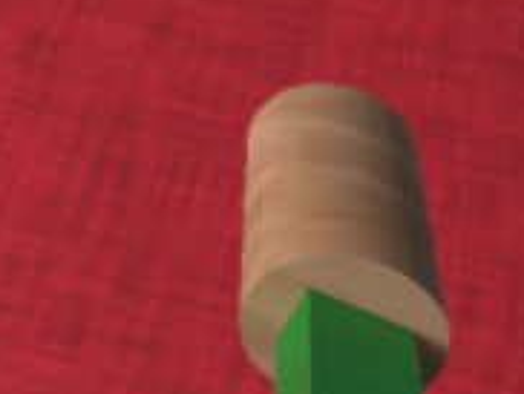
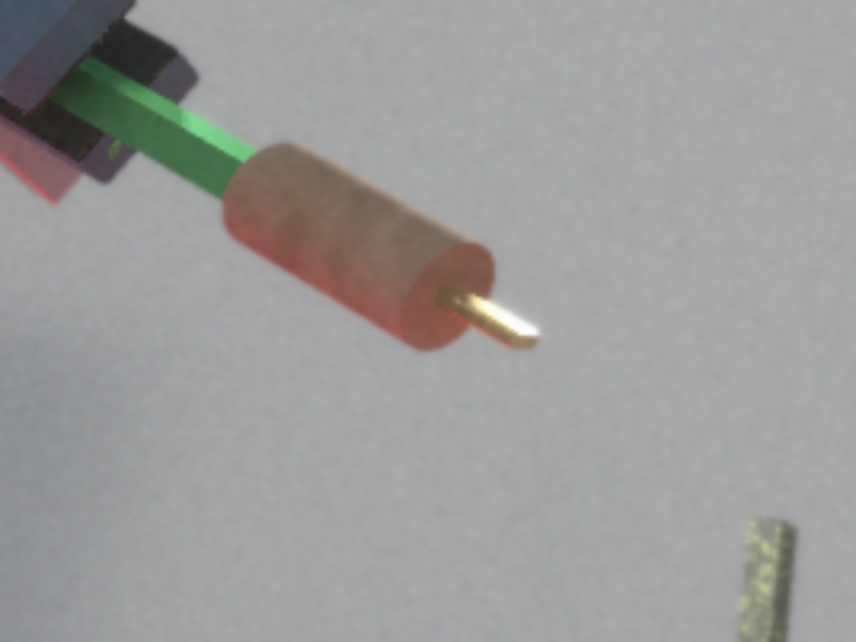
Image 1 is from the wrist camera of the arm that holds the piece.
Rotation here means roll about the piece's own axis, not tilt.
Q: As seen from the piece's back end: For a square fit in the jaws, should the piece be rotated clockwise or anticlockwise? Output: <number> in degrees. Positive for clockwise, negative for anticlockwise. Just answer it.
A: -26

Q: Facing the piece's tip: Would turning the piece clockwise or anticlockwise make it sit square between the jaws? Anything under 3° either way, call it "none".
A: Clockwise

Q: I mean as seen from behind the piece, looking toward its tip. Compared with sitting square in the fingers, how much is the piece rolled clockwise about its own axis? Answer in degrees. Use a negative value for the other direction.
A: 26
